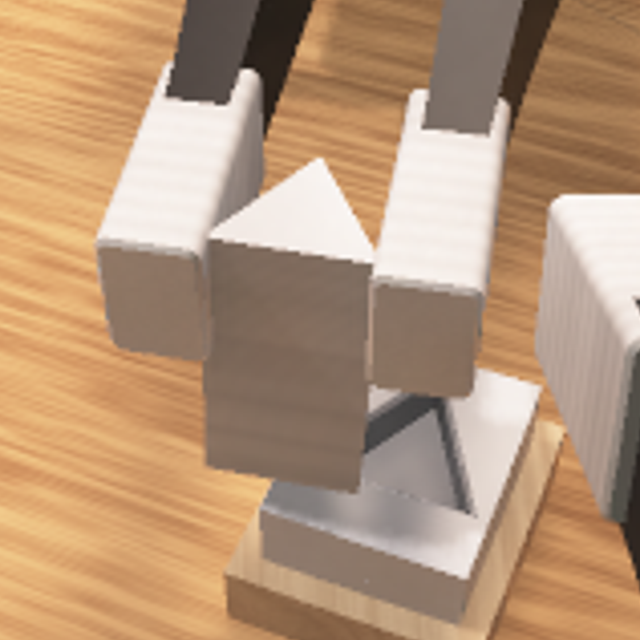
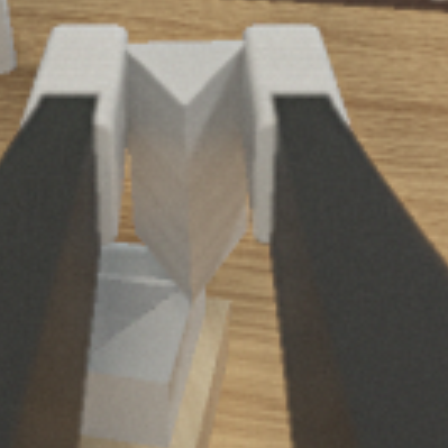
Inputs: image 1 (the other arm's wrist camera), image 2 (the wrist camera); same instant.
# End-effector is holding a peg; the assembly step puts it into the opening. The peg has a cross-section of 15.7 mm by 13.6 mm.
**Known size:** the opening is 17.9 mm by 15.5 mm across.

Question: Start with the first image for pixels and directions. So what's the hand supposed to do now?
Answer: Swing the peg's tail end 3 degrees left and 7 degrees to the near side, pivoting on its bottom. Turn it 11 degrees clockwise, as seen from its tail end. Shift the peg 11.9 mm right and 3.0 mm to the far side. Then push it straight in.
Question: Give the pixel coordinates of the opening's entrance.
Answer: (405, 446)
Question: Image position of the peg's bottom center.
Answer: (290, 448)
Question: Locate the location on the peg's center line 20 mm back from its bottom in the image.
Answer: (297, 304)
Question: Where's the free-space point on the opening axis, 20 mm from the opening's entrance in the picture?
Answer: (413, 325)
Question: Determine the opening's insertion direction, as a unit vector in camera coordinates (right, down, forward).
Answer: [0.07, 0.70, 0.71]
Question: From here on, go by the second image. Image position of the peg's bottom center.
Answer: (191, 253)
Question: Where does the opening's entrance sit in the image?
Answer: (105, 300)
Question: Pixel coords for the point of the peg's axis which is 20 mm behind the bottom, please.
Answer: (187, 133)
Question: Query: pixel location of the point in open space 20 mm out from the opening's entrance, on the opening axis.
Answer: (100, 168)
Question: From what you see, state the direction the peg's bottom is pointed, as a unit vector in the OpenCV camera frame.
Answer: [0.03, 0.87, 0.49]
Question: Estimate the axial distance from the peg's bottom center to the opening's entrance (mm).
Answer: 3.8 mm
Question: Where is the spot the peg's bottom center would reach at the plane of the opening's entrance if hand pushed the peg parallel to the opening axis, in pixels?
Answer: (191, 277)
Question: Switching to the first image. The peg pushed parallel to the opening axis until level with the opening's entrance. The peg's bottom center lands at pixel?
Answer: (290, 468)
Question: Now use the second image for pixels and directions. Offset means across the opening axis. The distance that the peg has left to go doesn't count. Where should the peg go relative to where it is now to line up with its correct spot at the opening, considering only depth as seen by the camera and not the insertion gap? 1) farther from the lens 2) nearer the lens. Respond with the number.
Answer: 2
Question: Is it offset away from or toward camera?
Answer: Away
